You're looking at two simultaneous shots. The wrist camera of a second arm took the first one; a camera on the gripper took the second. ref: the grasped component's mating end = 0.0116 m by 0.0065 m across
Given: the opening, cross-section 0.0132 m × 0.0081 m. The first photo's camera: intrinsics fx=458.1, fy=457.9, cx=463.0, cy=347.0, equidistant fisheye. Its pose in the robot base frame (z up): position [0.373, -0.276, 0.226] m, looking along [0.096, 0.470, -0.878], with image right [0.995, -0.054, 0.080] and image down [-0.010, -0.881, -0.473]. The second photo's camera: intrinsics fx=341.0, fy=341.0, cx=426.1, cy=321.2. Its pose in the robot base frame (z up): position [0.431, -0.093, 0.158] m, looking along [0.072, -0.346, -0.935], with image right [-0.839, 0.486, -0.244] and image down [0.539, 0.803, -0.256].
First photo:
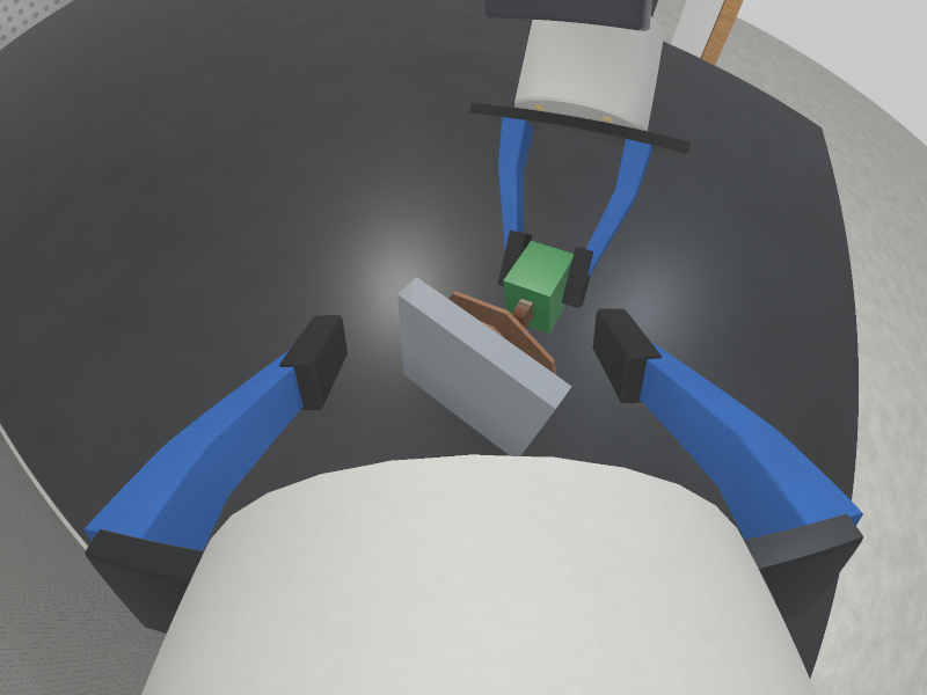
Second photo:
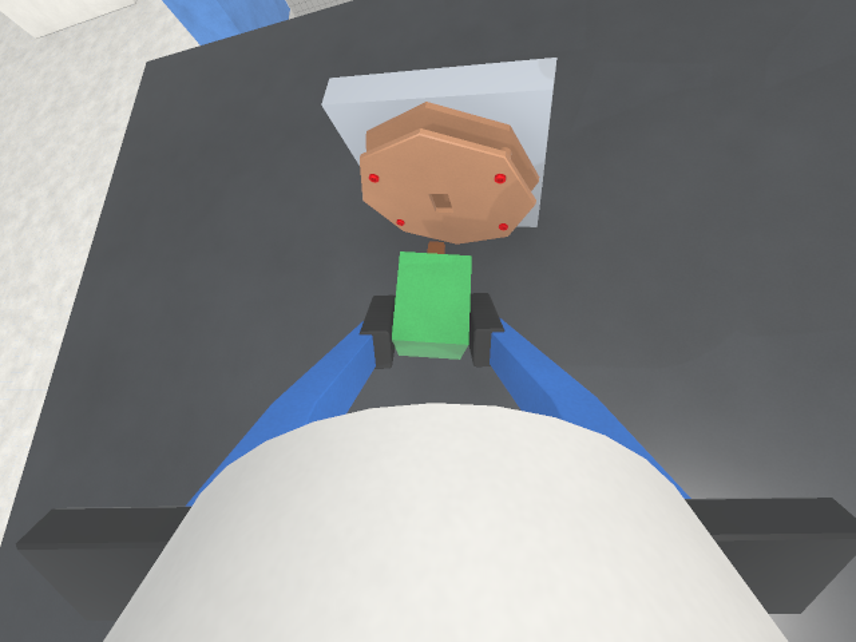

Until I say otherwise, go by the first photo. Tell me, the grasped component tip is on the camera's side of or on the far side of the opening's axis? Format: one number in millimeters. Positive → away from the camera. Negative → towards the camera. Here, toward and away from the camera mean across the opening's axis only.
-0.7

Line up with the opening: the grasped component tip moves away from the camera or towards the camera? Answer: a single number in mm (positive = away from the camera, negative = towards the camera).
0.7

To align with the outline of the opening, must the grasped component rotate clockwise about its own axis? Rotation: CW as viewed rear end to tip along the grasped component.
No

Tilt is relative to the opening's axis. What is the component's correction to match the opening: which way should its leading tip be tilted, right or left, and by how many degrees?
Left, 7 degrees

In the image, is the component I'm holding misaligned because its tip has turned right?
Yes

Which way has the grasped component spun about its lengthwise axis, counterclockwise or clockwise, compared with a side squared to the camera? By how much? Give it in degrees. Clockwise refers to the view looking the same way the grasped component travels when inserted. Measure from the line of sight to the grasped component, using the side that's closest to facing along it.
Clockwise, 21 degrees
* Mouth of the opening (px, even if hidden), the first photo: [496, 354]
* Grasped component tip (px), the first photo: [518, 322]
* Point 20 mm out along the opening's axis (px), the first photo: [520, 326]
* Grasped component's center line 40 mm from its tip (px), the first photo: [551, 269]
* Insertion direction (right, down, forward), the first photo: [-0.61, 0.67, -0.42]
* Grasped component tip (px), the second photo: [436, 247]
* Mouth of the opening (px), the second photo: [441, 203]
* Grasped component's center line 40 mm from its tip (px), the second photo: [429, 346]
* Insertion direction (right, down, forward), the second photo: [0.19, -0.96, 0.21]
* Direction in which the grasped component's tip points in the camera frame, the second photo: [0.07, -0.96, 0.26]
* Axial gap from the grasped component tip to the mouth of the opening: 20.3 mm
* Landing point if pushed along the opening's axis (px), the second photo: [445, 202]
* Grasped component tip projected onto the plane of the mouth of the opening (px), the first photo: [494, 350]

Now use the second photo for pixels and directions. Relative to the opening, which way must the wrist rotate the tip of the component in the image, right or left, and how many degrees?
Right, 7 degrees

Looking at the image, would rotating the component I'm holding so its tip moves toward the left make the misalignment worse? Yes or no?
Yes
